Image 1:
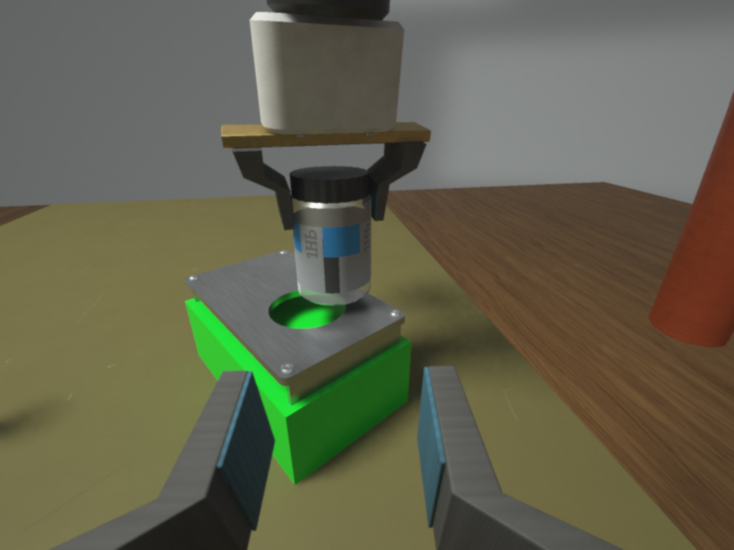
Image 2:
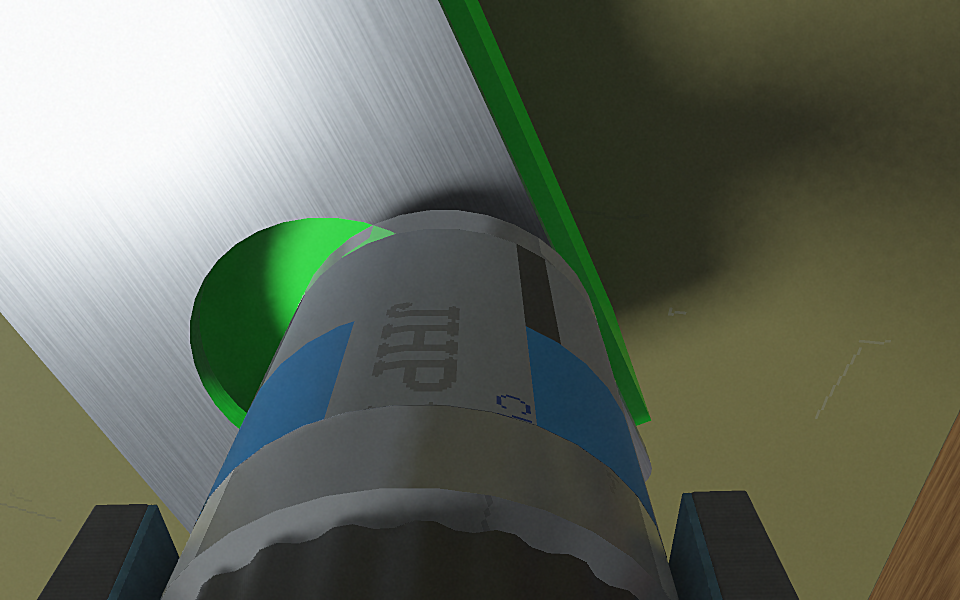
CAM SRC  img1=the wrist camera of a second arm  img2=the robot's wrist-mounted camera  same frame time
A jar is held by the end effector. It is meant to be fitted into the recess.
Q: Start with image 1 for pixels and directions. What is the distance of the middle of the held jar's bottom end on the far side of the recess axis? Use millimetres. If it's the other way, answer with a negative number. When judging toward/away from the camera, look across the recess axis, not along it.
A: 8
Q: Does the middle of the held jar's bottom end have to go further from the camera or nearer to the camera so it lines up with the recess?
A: Nearer
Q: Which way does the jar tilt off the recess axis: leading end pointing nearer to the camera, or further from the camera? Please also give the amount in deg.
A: 0°
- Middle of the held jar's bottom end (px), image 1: x=335, y=288
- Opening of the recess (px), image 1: x=307, y=306
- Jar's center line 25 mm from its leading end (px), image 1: x=333, y=252
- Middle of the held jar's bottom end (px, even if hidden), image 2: x=447, y=346
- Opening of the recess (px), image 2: x=336, y=353
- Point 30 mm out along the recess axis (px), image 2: x=296, y=474
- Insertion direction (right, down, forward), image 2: [0.00, -0.45, 0.89]
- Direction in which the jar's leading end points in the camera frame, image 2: [0.00, -0.45, 0.89]
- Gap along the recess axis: 7 mm
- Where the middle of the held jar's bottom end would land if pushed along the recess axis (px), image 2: x=449, y=324
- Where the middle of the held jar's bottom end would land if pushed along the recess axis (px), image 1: x=335, y=298
